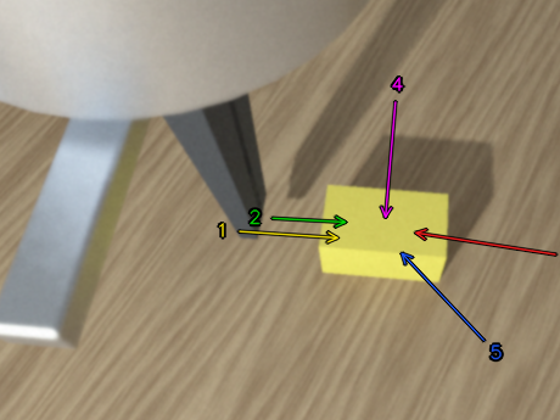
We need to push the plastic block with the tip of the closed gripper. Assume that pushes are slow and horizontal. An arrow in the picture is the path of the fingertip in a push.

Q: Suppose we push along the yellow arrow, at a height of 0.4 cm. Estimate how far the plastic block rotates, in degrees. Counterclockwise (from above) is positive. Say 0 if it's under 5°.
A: 0
